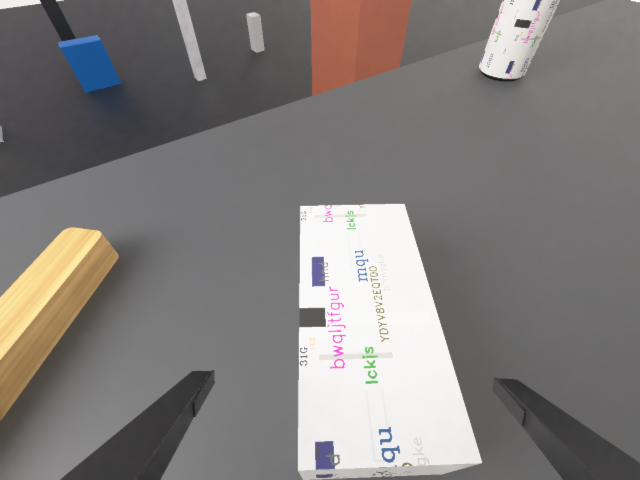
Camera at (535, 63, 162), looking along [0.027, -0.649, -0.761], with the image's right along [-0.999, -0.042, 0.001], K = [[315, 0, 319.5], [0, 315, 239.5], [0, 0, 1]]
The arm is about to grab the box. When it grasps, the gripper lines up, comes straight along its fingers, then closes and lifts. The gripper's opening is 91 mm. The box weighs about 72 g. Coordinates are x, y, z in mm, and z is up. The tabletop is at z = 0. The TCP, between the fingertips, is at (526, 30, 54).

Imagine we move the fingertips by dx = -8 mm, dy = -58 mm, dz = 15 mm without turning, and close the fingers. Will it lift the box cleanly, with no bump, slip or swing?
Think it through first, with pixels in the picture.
Open fingertips: (261, 219) and (484, 223)
Their height above the table: 69 mm
Way in: clear.
Between the pads: nothing. They close 33 mm to the side of it.
Answer: No
